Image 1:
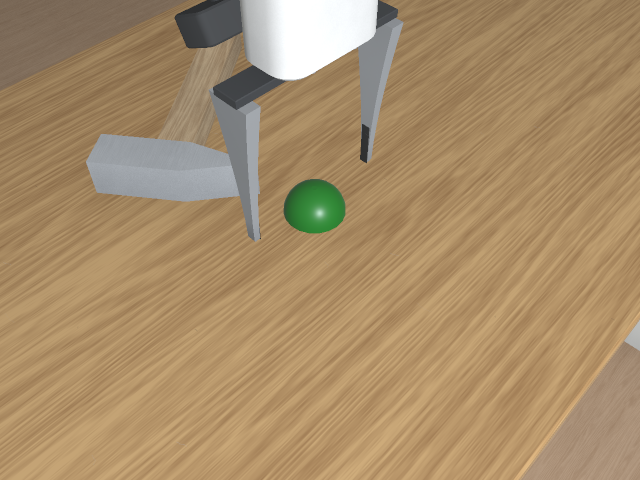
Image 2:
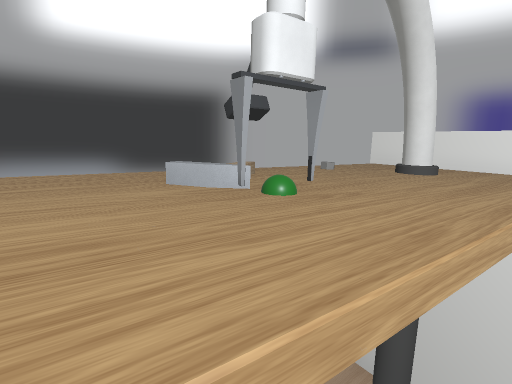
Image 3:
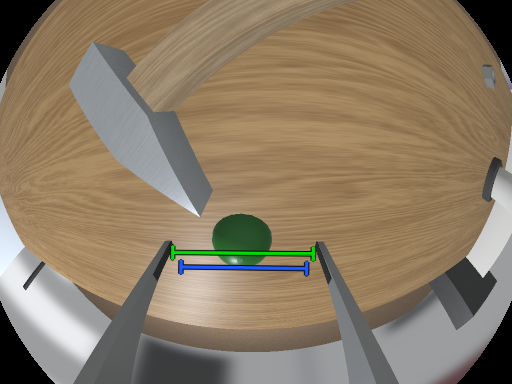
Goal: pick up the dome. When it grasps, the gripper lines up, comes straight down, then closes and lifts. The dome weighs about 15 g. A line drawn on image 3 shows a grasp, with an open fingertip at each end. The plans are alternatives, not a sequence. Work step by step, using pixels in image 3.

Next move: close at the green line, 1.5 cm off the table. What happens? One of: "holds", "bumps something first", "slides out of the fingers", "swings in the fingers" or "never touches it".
Open fingertips: (172, 252) and (313, 253)
Way in: clear.
The fingers overlap it by 0.8 cm from their tips.
They meet a corner or a slope.
That's too steep for friction to hold.
Answer: slides out of the fingers

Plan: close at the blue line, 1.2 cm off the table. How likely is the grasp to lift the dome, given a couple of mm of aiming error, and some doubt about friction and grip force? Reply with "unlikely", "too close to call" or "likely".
Open fingertips: (180, 266) and (306, 268)
Way in: clear.
Between the pads: nothing. They close 0.3 cm to the side of it.
Answer: unlikely
